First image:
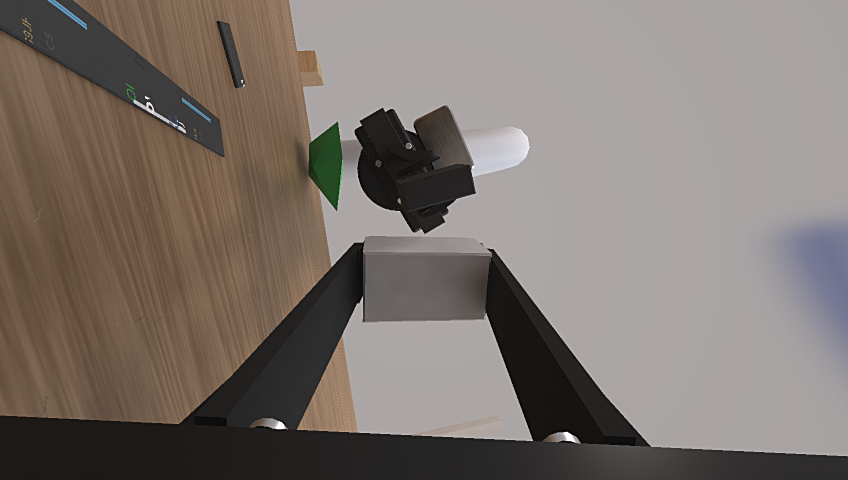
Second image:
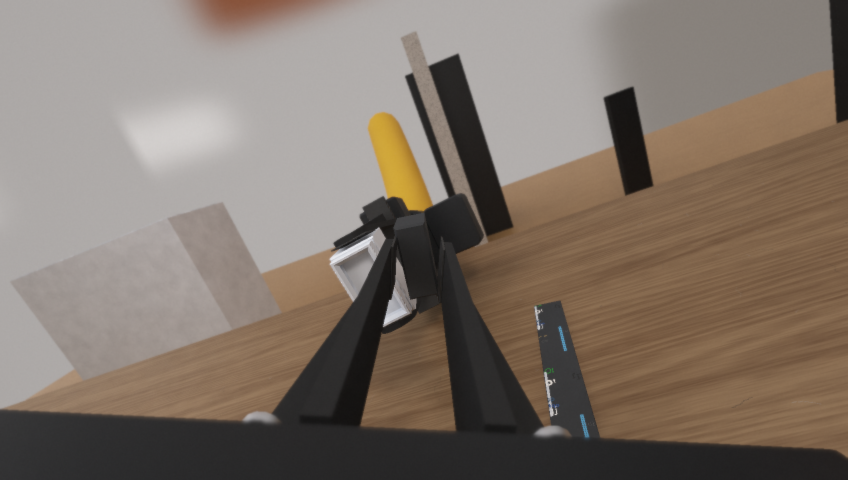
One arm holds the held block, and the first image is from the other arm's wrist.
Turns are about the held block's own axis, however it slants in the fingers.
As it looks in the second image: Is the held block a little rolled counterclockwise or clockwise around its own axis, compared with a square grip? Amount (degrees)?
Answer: counterclockwise, 15°

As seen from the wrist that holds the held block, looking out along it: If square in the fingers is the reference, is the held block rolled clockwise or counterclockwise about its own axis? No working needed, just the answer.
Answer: counterclockwise

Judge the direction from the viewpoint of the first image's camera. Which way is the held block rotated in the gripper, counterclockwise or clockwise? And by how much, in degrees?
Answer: clockwise, 15°

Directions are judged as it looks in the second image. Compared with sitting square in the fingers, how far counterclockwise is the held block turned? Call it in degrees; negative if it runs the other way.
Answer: 15
